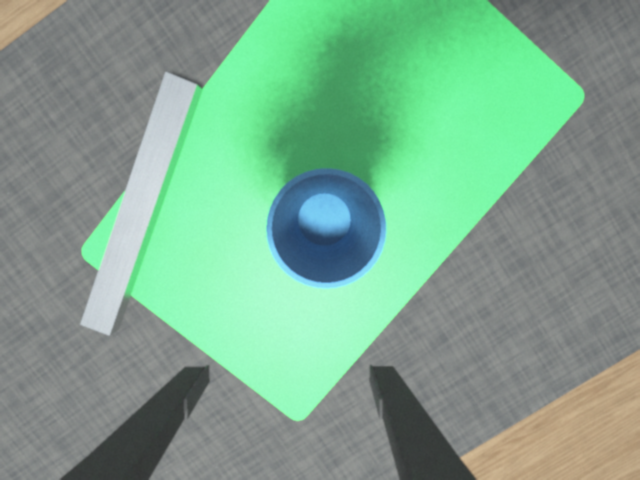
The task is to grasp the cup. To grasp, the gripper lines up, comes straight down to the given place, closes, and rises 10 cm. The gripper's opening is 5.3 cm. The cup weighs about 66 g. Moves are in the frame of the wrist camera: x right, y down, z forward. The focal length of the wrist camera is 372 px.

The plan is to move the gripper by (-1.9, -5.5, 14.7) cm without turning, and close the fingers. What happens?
It's held firmly, and lifts cleanly.
